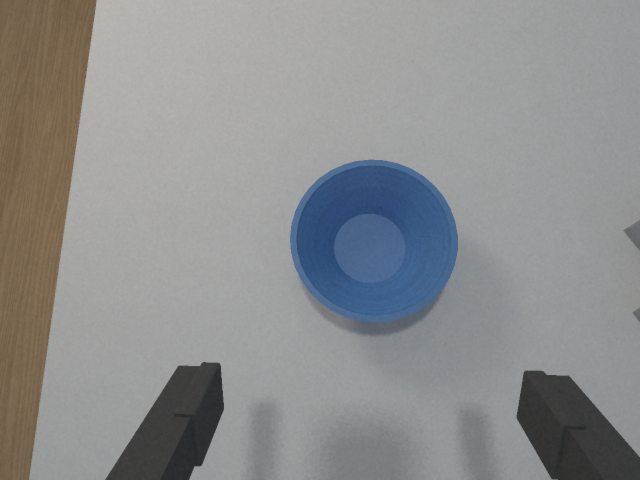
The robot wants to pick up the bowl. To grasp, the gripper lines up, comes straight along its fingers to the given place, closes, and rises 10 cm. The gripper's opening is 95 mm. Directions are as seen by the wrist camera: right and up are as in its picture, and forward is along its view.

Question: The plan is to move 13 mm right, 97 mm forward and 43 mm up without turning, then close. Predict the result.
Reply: It's held firmly, and lifts cleanly.

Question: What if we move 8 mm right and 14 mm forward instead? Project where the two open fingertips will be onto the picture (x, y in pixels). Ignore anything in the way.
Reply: (253, 372) and (522, 379)

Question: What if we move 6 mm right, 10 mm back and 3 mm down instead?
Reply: (233, 407) and (554, 416)
